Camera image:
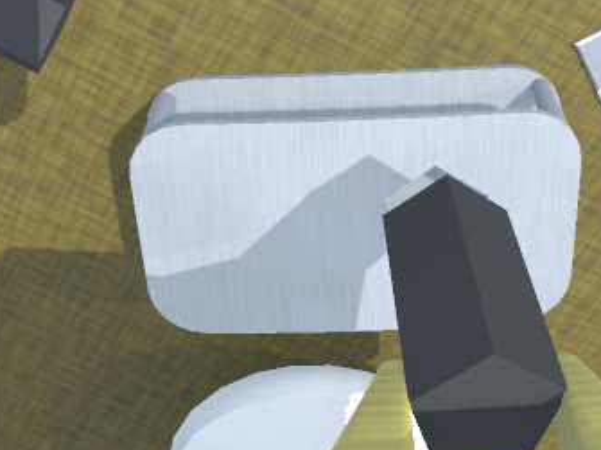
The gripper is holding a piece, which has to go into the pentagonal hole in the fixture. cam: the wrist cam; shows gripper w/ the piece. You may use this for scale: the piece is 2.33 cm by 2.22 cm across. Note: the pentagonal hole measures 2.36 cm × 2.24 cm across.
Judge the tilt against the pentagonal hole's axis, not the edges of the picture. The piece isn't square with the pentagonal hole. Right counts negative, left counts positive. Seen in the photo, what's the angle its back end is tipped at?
-2°

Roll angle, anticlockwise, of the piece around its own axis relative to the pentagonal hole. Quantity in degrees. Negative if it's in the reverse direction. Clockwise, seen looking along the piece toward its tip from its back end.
-2

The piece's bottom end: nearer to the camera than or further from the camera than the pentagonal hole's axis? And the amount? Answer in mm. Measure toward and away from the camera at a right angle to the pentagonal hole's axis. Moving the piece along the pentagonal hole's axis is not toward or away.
16.9 mm nearer

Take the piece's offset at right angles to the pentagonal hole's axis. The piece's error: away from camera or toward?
Toward the camera.

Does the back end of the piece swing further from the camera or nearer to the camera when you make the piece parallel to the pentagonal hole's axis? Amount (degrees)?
1 degree further

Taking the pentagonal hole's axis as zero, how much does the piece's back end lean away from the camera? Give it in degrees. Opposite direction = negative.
-1

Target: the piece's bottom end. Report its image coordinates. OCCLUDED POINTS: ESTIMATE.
(444, 230)

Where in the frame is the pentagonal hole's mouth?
(435, 212)

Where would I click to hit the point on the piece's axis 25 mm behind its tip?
(463, 310)

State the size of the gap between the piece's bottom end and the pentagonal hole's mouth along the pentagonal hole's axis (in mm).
31.5

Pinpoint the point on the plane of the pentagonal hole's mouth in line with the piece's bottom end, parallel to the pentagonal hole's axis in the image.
(431, 147)
